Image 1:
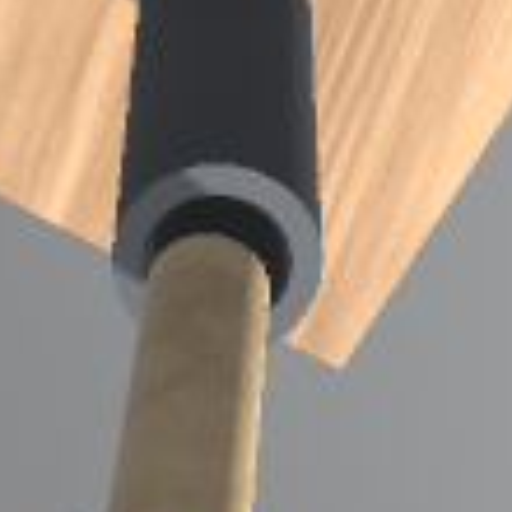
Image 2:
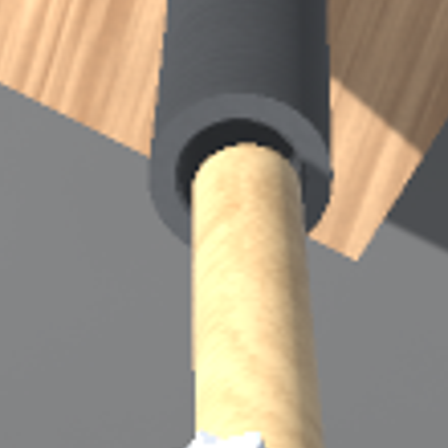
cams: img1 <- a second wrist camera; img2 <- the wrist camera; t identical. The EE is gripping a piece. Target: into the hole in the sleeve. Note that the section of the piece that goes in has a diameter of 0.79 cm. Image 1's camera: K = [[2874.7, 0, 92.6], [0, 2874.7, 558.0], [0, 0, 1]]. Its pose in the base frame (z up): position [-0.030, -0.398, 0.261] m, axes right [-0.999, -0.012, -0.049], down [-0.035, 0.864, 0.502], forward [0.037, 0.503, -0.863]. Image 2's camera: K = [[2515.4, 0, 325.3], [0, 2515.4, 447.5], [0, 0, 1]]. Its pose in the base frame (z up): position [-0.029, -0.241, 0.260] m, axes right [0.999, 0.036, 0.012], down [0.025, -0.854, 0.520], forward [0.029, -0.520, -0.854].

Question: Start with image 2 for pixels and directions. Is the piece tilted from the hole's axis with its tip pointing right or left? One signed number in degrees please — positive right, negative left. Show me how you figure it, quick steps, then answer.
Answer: Tip at (246, 194)
30 mm back along its center line: (258, 408)
If it were straight, that would be at (239, 403)
The difference has a component of 18.6 px right
At about 16.04 px/mm, that's 18.6 / 16.04 = 1.2 mm
Its rear end leans asin(1.2 / 30) = 2° that way, so its tip points left
=> -2
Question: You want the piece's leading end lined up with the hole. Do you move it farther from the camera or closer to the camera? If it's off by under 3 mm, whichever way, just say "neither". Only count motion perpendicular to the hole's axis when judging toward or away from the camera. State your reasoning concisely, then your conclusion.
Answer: Image 2: tip at (246, 194), hole at (240, 178)
Image 1: tip at (207, 291), hole at (216, 263)
Let g be the gap along the axis, d the offset away from image 2's camera, and s the offset to the right in image 2
s ≈ 0.5 mm
In image 2 it looks 1.1 mm out along the axis: 0.43 g + 0.9 d = 1.1
In image 1 it looks 1.8 mm out along the axis: 0.41 g - 0.91 d - 0.02 s = 1.8
Solving: g = 3.5 mm, d = -0.4 mm
=> neither
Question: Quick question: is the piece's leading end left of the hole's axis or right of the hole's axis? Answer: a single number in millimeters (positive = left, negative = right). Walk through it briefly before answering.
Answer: Tip at (246, 194), hole at (240, 178)
Gap along the axis ≈ 3.5 mm
Pushed straight in, it lands at (247, 173)
Its miss has a component of 6.9 px right
Scale that way ≈ 13.57 px/mm
Offset = 6.9 / 13.57 = 0.5 mm
=> -0.5
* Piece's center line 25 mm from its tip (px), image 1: (184, 473)
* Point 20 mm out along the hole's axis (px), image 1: (212, 404)
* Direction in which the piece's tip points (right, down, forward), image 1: [0.09, -0.49, 0.87]
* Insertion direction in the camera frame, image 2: [-0.01, -0.52, 0.85]
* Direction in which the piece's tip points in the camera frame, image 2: [-0.05, -0.53, 0.85]
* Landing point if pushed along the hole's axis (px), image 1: (208, 268)
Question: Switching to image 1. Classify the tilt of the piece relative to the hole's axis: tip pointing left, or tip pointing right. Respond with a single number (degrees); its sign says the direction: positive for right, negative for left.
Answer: 2
